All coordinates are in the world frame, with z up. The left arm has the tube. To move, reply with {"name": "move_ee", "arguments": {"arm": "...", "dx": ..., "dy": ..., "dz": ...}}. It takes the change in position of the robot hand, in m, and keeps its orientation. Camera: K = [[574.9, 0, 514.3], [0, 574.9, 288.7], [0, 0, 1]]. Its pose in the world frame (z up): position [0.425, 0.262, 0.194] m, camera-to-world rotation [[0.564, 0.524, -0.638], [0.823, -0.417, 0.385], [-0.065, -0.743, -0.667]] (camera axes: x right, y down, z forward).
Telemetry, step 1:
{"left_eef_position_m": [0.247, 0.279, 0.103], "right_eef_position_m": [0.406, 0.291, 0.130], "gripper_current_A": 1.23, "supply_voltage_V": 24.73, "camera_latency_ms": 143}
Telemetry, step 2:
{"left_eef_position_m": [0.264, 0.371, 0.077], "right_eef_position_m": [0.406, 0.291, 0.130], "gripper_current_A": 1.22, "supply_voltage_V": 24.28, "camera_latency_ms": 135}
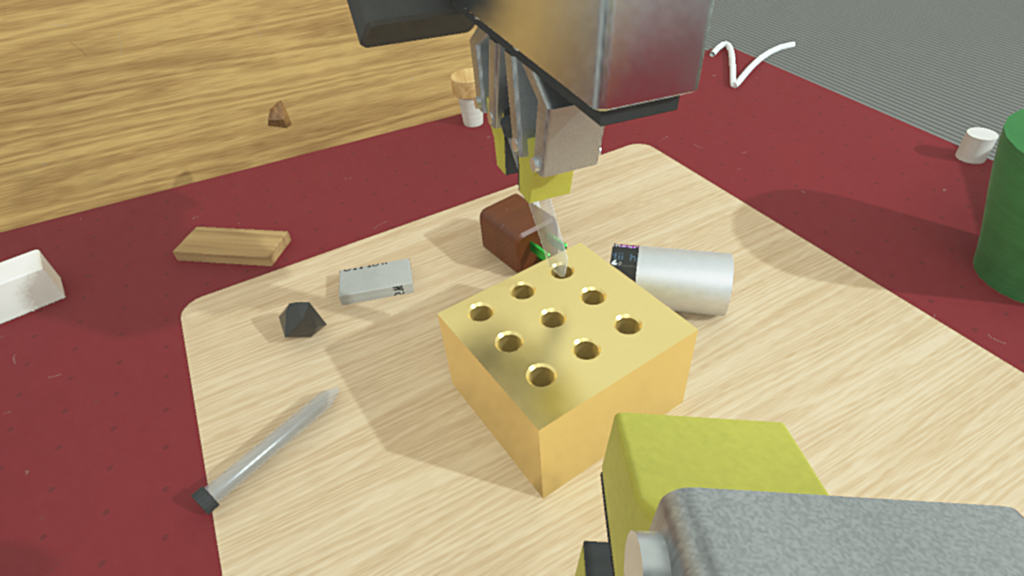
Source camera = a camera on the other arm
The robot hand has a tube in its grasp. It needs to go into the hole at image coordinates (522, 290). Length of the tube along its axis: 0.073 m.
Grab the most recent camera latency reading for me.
135 ms
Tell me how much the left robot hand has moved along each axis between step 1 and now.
[0.017, 0.092, -0.026]
